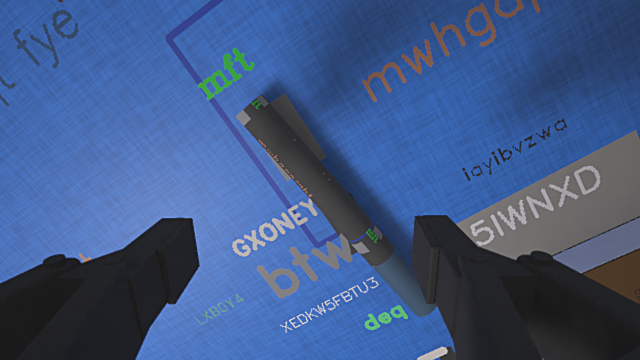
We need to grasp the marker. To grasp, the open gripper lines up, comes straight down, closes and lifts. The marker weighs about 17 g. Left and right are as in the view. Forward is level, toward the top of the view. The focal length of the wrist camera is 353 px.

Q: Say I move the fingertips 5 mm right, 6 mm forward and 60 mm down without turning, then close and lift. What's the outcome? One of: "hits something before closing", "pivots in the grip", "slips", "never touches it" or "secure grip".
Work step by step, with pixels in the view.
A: Open fingertips: [250, 171] and [397, 168]
Their height above the table: 7 mm
Way in: clear.
The fingers overlap it by 10 mm from their tips.
Width at the pads: 30 mm
Once gripped, the pads press on it head-on.
Weight: about 17 g
Center of mass: [345, 214], 30 mm horizontally from the middle of where it's gripped
The pads can hold that.
Answer: secure grip
